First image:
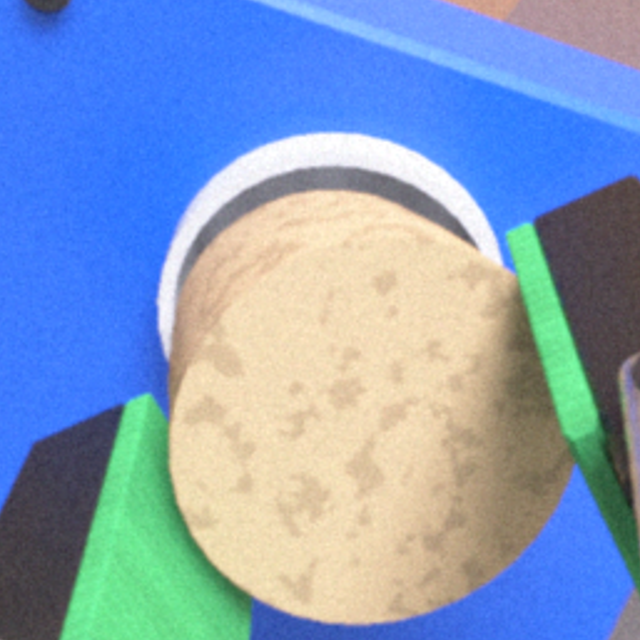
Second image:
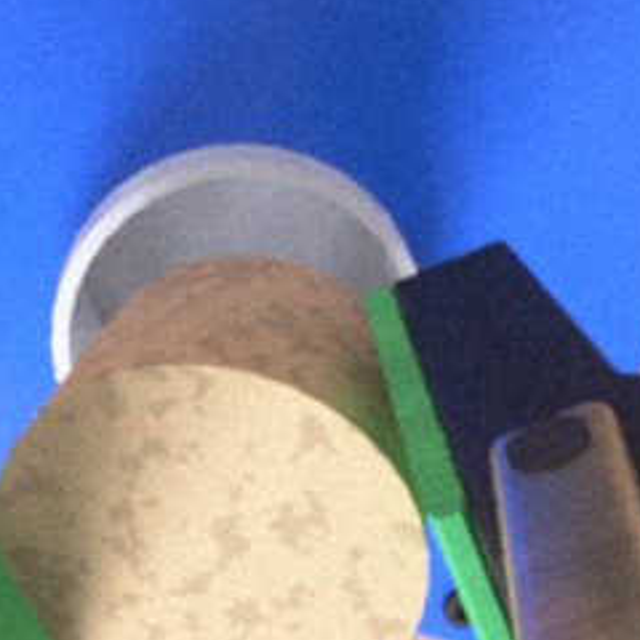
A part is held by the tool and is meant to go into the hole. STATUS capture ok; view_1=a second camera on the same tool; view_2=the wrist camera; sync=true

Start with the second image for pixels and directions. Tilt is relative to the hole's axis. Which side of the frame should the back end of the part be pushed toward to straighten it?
Right
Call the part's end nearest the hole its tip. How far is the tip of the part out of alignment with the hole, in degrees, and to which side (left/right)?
12.0 degrees, right
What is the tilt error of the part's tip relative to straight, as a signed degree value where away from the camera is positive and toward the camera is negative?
-3.5°
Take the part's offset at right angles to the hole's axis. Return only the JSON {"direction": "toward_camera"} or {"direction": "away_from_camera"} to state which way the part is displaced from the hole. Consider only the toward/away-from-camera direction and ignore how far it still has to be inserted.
{"direction": "away_from_camera"}
